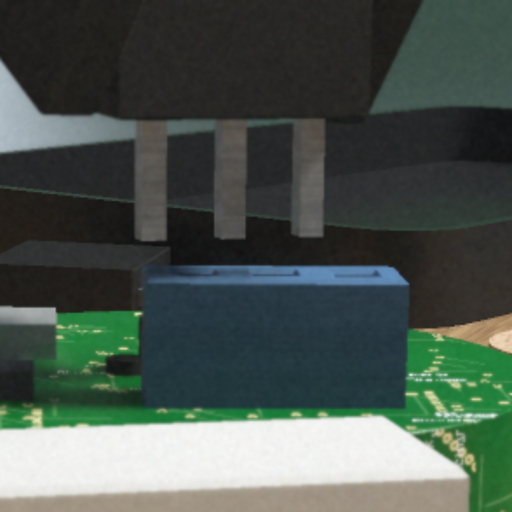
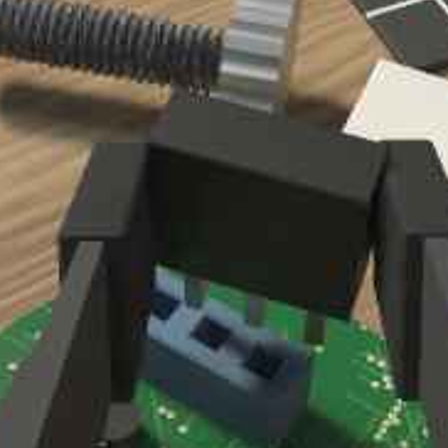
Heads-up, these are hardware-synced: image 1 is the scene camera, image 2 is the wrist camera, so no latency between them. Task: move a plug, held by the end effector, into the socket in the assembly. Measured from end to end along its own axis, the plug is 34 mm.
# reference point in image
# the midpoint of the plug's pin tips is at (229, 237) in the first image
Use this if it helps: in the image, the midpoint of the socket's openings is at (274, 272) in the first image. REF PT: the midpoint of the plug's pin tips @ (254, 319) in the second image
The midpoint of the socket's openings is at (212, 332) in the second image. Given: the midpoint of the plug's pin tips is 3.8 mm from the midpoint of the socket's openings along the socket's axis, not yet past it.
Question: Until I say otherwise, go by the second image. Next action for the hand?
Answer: Roll the plug 14 deg clockwise, as seen from its tail end. Shift the plug 5.3 mm to the left. Then guide it straight in.

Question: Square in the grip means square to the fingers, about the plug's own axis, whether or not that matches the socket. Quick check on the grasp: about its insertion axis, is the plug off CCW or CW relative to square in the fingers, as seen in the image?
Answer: CW

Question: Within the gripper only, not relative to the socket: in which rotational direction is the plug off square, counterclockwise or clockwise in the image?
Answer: Clockwise

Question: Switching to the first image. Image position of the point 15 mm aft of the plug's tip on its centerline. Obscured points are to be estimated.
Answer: (231, 80)

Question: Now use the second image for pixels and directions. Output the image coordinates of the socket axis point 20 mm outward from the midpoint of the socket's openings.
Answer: (217, 237)

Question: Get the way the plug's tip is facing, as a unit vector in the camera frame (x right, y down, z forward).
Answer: [-0.04, 0.64, 0.77]

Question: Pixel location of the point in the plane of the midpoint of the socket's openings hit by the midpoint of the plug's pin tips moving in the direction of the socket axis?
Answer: (253, 335)

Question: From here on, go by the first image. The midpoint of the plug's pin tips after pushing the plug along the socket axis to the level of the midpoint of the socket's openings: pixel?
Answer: (228, 276)
